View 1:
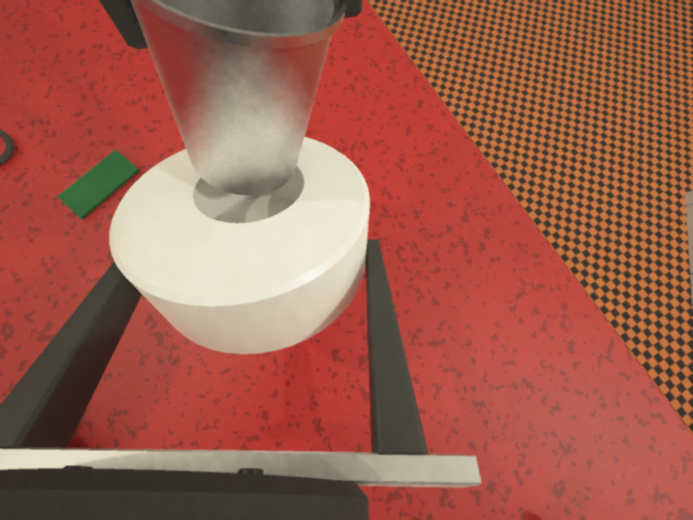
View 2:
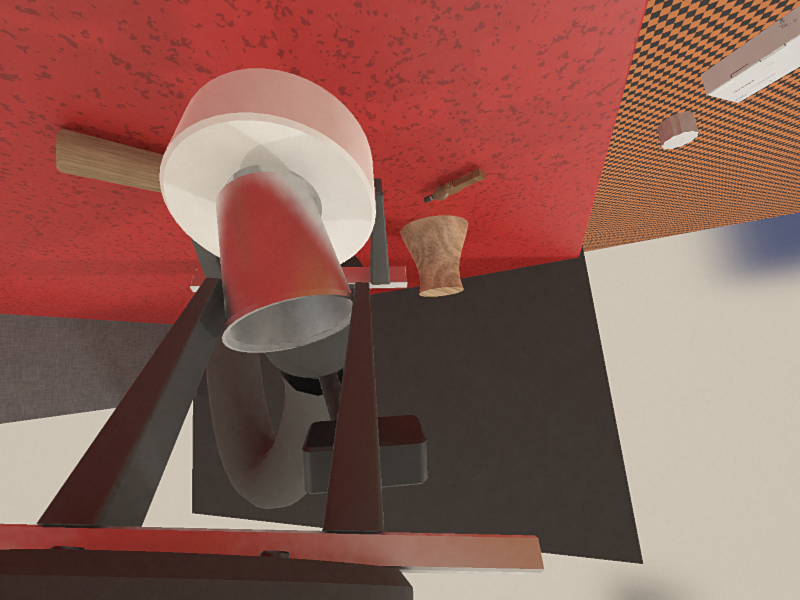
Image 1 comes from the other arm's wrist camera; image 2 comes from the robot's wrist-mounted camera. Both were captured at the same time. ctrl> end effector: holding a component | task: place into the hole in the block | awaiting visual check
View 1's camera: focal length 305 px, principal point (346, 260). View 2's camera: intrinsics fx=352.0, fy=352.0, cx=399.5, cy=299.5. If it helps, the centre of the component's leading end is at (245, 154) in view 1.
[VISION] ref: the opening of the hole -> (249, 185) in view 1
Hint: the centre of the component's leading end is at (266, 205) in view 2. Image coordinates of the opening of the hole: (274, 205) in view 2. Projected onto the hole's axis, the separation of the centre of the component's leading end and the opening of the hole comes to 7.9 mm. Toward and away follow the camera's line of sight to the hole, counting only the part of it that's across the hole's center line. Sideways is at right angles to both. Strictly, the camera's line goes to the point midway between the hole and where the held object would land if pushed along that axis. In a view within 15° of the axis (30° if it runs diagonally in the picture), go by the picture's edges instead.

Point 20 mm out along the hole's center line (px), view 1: (233, 130)
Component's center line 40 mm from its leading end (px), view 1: (240, 27)
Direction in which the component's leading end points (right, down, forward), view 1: [-0.26, 0.44, 0.86]
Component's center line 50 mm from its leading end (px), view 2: (295, 322)
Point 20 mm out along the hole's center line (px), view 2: (269, 240)
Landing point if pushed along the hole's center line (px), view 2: (269, 192)
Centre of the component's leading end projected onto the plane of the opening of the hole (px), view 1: (251, 173)
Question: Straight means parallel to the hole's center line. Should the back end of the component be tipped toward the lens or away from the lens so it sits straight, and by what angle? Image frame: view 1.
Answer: Away from the lens, 16°
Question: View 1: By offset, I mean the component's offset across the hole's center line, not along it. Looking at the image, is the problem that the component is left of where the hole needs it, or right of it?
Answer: It's right of it.
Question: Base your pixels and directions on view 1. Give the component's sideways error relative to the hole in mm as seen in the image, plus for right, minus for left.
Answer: +2 mm
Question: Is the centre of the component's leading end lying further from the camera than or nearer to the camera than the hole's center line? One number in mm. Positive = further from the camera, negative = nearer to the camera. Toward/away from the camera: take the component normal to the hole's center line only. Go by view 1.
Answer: 7
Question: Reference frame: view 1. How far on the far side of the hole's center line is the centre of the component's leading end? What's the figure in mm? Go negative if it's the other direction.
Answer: 7
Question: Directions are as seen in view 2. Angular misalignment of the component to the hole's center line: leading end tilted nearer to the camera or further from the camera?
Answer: Nearer
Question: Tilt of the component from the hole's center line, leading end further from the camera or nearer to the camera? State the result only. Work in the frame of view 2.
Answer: Nearer
